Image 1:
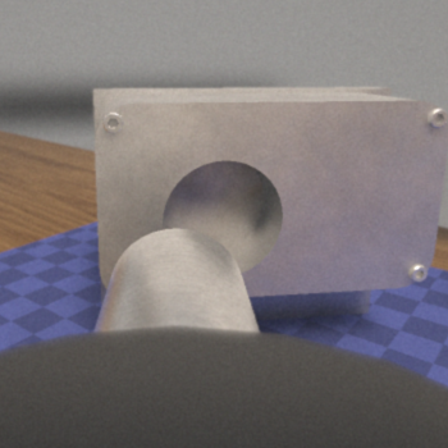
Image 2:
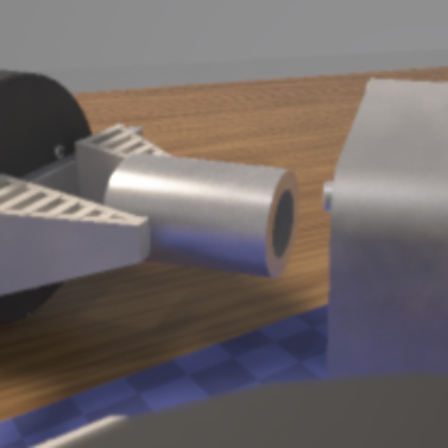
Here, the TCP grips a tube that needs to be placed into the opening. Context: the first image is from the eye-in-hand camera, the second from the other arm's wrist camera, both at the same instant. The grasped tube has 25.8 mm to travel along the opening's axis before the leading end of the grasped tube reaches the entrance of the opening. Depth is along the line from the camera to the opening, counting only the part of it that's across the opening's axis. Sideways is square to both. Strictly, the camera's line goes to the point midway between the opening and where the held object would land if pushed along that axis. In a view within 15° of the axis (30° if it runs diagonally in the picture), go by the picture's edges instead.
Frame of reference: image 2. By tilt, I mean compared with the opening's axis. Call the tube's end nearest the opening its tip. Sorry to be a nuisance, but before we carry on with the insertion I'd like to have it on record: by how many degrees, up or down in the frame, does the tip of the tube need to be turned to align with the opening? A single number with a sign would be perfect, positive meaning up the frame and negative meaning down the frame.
+4°
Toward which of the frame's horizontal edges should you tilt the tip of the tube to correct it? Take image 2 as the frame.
Toward the top edge
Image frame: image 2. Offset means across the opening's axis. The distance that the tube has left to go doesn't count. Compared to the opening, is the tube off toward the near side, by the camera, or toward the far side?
Toward the far side, 20.6 mm.
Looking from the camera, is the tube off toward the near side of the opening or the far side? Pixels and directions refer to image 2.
Far side
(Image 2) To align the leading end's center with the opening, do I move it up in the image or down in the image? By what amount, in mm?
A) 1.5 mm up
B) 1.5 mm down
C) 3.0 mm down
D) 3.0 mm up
D
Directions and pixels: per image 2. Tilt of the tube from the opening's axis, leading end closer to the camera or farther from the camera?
Closer
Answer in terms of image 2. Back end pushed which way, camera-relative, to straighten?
Toward the camera.
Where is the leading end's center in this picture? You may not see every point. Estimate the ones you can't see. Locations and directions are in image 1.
(176, 292)
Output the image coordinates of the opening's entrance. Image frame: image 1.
(223, 220)
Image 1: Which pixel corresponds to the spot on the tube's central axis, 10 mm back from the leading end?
(176, 310)
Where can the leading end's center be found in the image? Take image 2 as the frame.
(283, 223)
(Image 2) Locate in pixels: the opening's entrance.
(359, 218)
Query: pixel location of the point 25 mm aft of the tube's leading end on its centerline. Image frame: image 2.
(209, 214)
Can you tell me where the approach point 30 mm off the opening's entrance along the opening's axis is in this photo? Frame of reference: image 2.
(257, 212)
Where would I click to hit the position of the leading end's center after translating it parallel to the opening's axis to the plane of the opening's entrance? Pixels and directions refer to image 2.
(363, 228)
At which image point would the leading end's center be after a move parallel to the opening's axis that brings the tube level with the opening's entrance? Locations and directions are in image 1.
(166, 254)
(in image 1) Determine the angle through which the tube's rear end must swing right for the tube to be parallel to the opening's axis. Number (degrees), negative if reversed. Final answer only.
6
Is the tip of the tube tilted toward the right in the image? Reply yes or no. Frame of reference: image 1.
yes
